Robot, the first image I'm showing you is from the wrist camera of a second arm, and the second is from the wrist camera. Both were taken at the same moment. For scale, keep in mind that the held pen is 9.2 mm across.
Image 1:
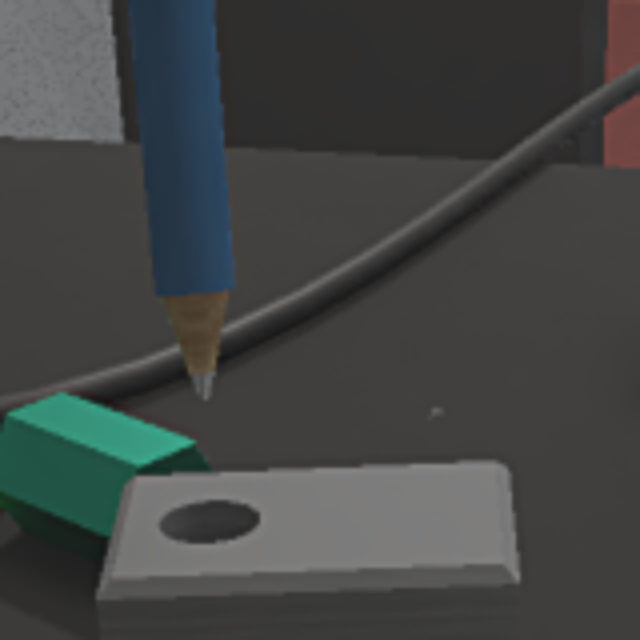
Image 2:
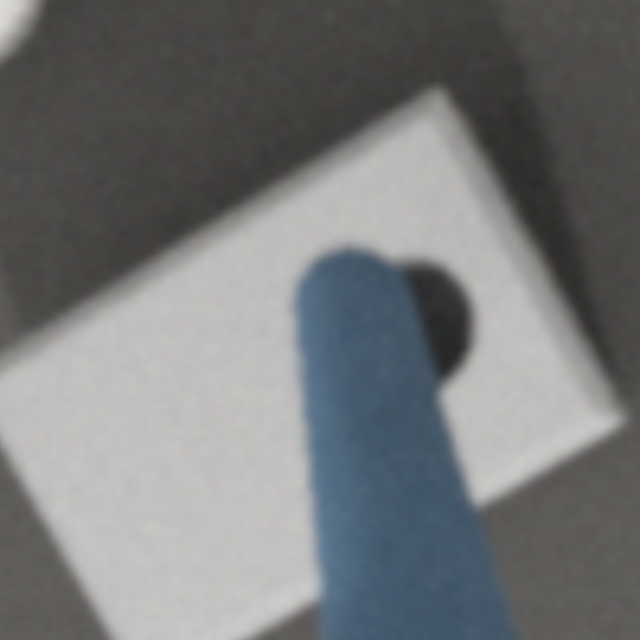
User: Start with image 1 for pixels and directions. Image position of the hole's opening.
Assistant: [209, 521]
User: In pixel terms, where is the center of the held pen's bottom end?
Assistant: [204, 399]
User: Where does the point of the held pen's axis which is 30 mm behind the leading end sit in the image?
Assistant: [180, 119]
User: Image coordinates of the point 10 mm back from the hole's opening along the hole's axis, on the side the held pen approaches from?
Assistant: [203, 443]
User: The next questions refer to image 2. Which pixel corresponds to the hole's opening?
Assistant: [406, 327]
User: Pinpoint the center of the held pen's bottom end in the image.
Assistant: [345, 278]
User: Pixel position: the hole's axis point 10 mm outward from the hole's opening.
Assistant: [395, 326]
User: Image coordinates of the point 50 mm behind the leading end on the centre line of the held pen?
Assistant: [371, 407]
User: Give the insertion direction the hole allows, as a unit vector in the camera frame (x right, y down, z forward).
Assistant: [0.16, -0.18, 0.97]
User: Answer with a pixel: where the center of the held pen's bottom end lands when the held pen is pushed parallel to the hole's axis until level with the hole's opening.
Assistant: [367, 283]
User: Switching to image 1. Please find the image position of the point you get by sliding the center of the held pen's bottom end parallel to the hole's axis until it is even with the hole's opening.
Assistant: [215, 539]
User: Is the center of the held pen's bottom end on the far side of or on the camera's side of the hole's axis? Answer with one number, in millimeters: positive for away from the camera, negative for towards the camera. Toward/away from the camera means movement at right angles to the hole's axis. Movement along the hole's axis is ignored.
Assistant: -5
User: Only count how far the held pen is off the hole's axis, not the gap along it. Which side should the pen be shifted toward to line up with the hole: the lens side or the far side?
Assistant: the far side
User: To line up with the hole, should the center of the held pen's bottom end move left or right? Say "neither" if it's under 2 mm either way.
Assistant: neither
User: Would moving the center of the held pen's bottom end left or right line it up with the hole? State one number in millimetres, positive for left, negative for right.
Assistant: 1
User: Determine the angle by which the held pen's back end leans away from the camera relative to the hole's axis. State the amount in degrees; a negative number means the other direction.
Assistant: 14
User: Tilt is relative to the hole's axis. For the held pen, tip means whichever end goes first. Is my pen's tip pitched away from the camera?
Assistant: No.
